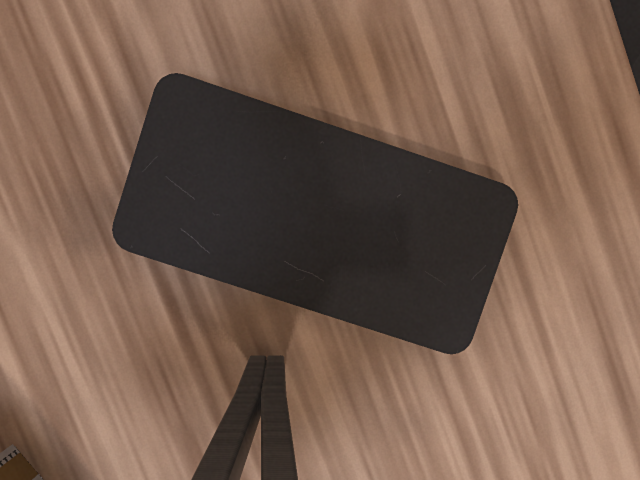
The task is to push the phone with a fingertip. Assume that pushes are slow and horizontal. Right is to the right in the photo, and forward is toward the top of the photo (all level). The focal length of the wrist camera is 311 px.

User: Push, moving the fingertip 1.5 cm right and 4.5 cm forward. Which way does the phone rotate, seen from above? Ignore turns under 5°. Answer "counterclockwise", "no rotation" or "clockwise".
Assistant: no rotation
